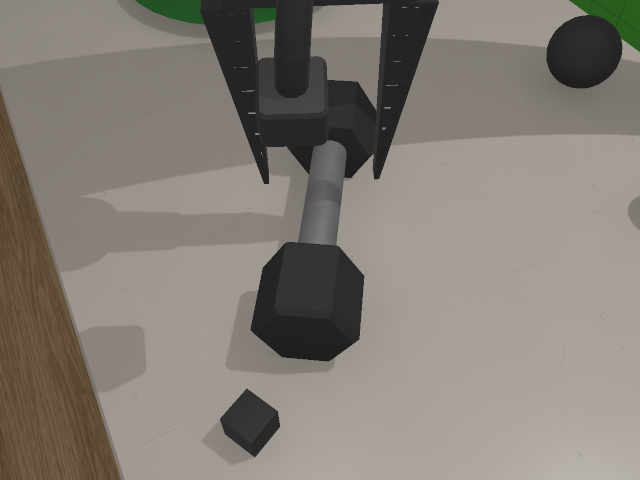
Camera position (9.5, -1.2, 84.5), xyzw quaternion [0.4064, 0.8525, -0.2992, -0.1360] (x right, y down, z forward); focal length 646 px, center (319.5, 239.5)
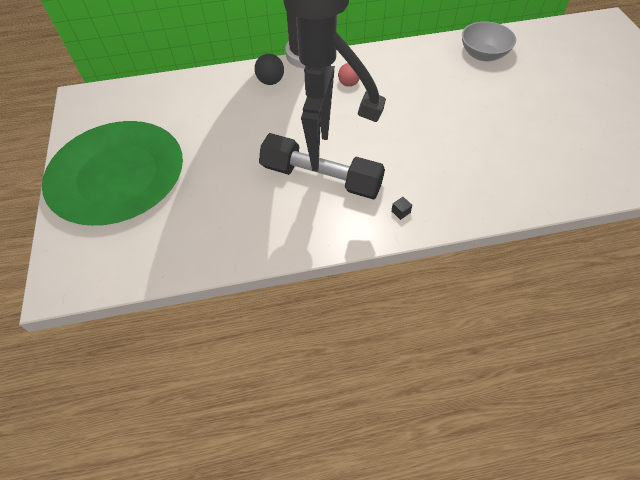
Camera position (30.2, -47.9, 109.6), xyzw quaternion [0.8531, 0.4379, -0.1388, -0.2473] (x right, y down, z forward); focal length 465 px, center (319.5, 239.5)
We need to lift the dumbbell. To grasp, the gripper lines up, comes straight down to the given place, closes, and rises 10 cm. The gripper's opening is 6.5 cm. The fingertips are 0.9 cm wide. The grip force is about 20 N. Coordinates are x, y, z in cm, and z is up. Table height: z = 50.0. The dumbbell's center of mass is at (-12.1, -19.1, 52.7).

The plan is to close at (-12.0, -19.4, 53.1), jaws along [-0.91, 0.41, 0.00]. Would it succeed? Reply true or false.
false
